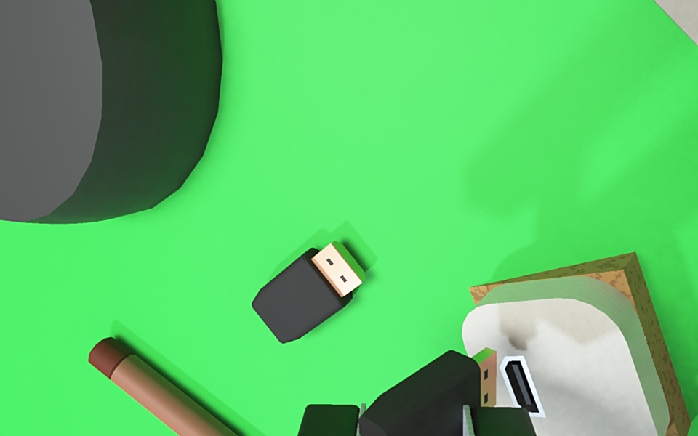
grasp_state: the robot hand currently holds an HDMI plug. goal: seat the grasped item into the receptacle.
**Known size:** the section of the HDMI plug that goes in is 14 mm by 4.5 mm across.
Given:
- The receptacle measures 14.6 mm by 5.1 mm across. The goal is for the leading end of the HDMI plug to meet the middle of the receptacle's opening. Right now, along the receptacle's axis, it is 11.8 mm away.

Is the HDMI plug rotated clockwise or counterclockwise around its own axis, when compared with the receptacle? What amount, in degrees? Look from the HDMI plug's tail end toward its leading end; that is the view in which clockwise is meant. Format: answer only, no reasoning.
19° clockwise
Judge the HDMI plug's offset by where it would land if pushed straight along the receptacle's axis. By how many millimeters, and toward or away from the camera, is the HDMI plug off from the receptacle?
8 mm toward the camera.
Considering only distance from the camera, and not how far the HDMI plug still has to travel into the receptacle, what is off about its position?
It is too close to the camera
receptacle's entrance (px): (520, 386)
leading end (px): (488, 374)
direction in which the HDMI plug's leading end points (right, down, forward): [0.73, -0.25, 0.63]
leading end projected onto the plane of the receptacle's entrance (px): (508, 347)
